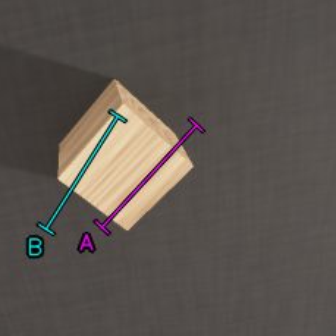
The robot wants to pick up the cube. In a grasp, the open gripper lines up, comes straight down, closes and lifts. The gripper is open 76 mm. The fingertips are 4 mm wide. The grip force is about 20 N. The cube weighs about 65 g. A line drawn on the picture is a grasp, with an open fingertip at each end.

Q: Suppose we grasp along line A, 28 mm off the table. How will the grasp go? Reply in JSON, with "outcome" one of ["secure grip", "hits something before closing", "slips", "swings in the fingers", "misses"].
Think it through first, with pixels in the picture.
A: Open fingertips: (101, 227) and (196, 125)
Way in: clear.
The fingers overlap it by 19 mm from their tips.
Width at the pads: 47 mm
Once gripped, the pads press on it head-on.
Weight: about 65 g
Center of mass: (120, 154), 19 mm horizontally from the middle of where it's gripped
The pads can hold that.
Answer: {"outcome": "secure grip"}
